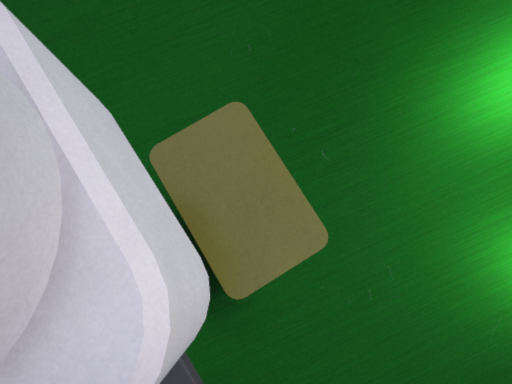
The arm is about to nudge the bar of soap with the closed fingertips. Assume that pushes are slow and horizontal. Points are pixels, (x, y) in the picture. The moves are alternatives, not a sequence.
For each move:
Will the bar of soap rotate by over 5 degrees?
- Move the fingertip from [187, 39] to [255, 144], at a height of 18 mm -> Yes
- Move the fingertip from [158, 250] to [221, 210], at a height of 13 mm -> No
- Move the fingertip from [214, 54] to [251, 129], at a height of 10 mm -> Yes
